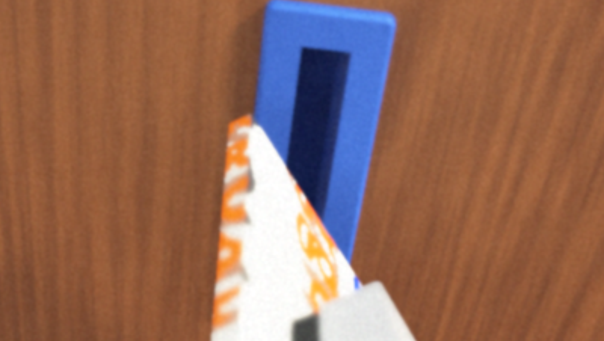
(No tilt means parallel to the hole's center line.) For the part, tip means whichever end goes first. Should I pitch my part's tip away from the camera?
Yes.

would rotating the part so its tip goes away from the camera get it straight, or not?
yes

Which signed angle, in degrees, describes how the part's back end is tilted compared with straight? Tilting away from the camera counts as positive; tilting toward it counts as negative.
+2.3°

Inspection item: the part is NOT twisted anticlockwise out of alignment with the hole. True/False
False

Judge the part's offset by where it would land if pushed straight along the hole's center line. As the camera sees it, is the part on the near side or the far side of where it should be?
the far side
